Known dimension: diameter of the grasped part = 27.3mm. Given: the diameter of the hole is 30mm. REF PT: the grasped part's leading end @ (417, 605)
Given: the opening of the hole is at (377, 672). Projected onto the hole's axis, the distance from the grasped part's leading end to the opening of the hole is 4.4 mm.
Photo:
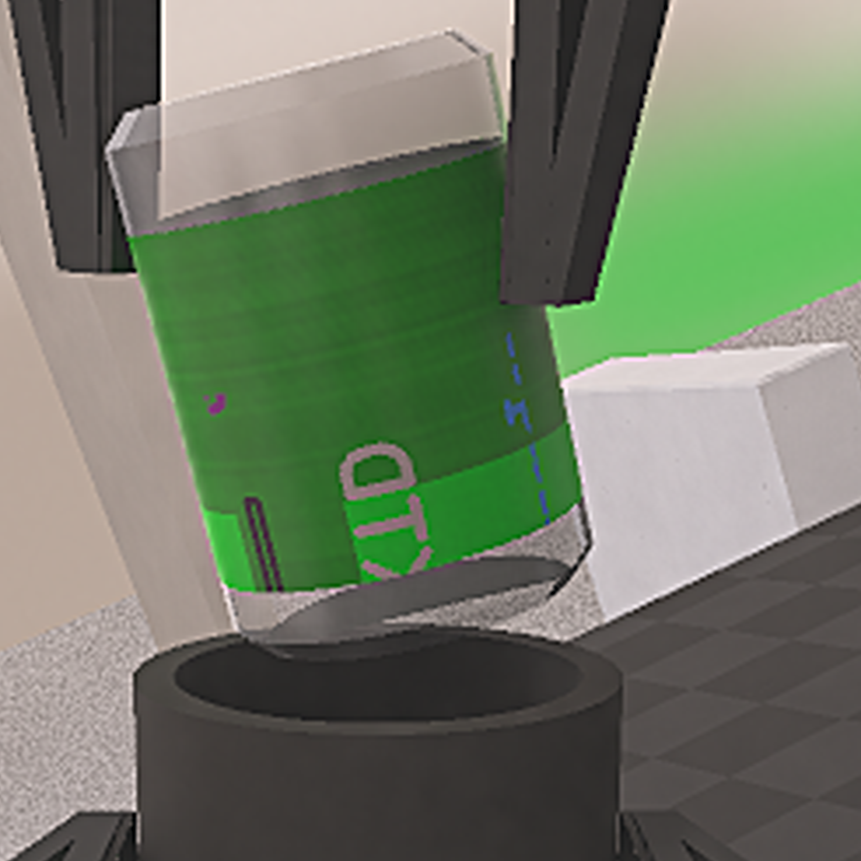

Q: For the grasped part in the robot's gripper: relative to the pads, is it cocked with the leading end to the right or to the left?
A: right

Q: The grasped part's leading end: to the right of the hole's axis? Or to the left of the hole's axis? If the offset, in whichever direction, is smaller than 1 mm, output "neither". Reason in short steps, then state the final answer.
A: Leading end at (417, 605), hole at (377, 672)
Gap along the axis ≈ 4.4 mm
Pushed straight in, it lands at (417, 662)
Its miss has a component of 39.4 px to the right
Scale that way ≈ 13.47 px/mm
Offset = 39.4 / 13.47 = 2.9 mm
So: right

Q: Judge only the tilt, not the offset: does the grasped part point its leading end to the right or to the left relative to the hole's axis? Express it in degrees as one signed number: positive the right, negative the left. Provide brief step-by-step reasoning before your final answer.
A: Leading end at (417, 605)
30 mm back along its center line: (320, 196)
If it were straight, that would be at (420, 183)
The difference has a component of 99.3 px to the left
At about 14.33 px/mm, that's 99.3 / 14.33 = 6.9 mm
Its back end leans asin(6.9 / 30) = 13° that way, so its leading end points to the right
So: 13

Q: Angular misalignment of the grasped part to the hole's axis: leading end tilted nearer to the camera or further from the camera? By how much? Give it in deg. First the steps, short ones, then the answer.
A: If it were straight, the grasped part would be seen about 79° from end-on
It's seen about 76° from end-on
Its back end leans 79 - 76 = 3° nearer to the camera, so its leading end points further from the camera
So: further, 3 deg

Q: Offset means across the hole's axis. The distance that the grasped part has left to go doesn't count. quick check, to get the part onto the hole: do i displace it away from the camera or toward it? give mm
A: toward the camera, 3.2 mm

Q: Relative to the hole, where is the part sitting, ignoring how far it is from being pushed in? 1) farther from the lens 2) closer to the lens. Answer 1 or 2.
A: 1
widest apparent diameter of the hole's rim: 408 px
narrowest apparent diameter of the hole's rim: 94 px
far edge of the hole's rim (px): (379, 629)
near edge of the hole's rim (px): (375, 723)
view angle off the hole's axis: 77 deg
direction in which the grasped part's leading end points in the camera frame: [0.23, 0.91, 0.35]
